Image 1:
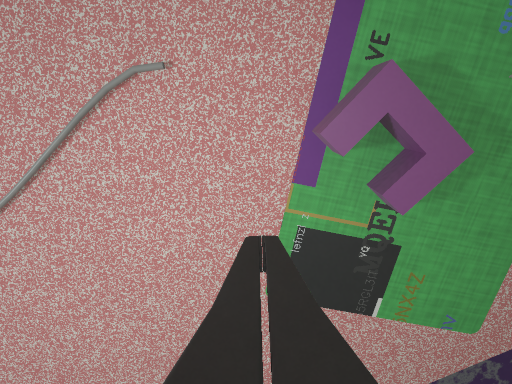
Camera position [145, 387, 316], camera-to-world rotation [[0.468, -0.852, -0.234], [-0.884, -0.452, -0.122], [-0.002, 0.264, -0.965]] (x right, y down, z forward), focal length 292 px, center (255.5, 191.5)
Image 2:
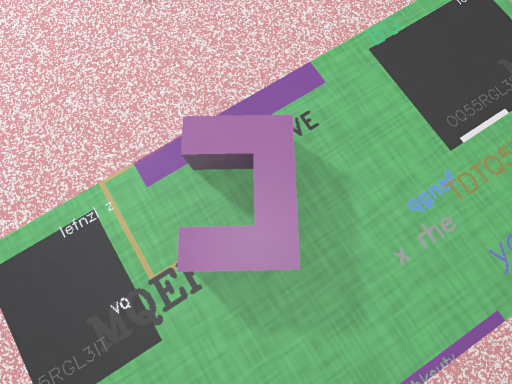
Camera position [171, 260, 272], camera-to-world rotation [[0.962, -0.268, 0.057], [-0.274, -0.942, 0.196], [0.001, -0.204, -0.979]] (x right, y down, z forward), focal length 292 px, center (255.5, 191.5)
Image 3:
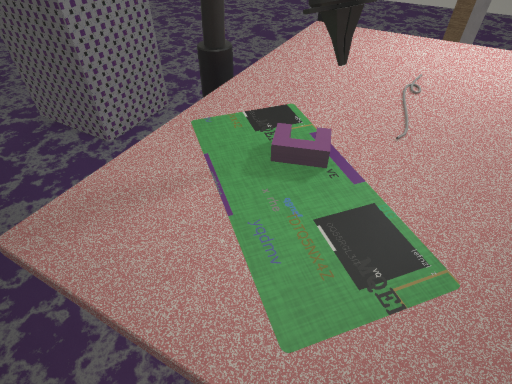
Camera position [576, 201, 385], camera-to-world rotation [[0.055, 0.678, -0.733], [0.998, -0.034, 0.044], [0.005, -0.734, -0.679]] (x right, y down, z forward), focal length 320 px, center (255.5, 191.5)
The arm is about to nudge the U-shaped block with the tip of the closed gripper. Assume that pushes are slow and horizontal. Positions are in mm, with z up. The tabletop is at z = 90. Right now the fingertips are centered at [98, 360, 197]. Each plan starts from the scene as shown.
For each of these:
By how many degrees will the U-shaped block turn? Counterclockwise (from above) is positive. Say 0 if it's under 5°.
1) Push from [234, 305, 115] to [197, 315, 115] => 16
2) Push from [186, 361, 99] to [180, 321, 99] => 0
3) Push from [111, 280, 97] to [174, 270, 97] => 35
